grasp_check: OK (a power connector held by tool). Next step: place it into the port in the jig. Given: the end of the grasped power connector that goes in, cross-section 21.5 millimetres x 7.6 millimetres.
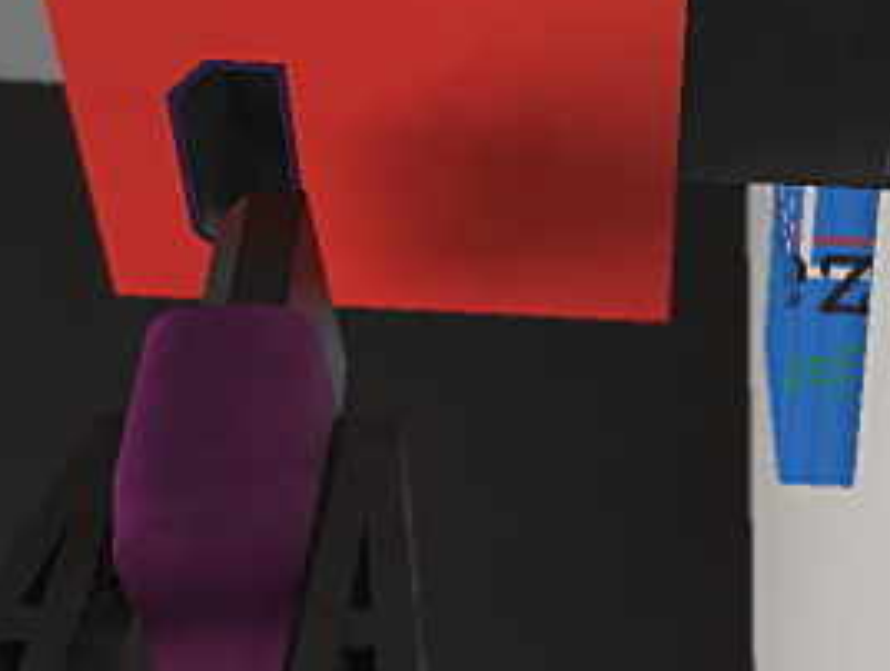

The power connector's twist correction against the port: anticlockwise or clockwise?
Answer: The twist correction is clockwise.
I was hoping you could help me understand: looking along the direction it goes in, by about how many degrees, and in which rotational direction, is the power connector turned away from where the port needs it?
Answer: 4° counterclockwise
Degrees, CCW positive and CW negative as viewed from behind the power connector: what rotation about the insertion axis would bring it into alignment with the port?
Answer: -4°
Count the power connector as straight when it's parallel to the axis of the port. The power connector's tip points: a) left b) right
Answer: a
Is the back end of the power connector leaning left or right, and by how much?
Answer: Right, 3°
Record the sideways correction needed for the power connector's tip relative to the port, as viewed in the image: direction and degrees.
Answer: Right, 3°
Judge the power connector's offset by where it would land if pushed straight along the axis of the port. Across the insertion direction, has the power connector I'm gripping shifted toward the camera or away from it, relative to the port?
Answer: It has shifted away from the camera.
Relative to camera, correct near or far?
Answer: Near
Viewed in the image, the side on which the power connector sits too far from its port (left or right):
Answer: Right
